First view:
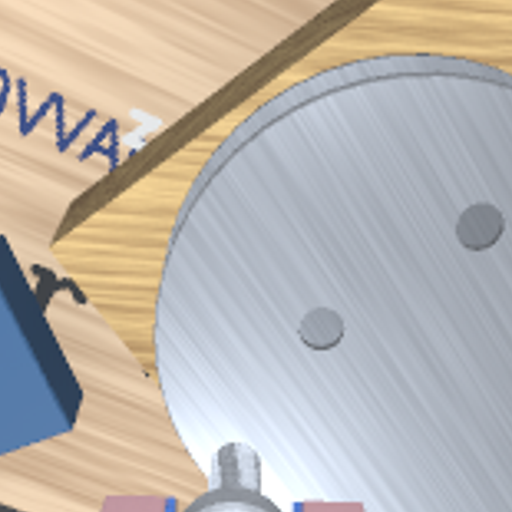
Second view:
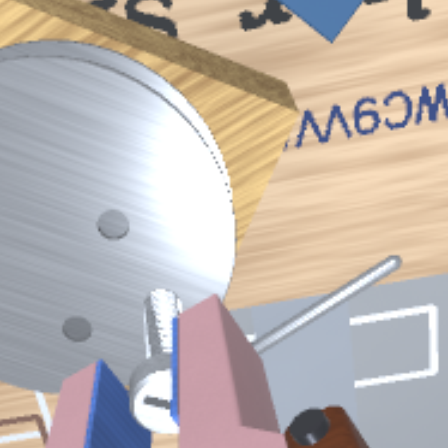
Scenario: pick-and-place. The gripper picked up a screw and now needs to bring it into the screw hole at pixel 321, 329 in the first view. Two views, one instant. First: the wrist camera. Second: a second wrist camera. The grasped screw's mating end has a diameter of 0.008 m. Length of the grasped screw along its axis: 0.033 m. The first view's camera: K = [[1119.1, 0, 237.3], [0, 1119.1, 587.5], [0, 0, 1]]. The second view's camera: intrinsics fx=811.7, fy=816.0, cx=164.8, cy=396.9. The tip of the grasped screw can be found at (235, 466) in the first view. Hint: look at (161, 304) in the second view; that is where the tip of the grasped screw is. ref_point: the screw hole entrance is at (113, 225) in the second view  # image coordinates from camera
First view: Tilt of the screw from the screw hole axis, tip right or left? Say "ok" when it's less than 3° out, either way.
ok

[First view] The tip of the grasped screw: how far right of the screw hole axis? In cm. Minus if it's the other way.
-1.61

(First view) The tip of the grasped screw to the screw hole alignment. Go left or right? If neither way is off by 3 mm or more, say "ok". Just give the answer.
right

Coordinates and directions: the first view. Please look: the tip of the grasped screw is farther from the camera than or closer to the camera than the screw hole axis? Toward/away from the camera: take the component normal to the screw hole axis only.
closer
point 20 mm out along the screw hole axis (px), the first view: (327, 370)
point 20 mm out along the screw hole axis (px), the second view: (108, 255)
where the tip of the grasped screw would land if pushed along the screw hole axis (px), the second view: (165, 198)
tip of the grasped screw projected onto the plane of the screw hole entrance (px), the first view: (239, 319)
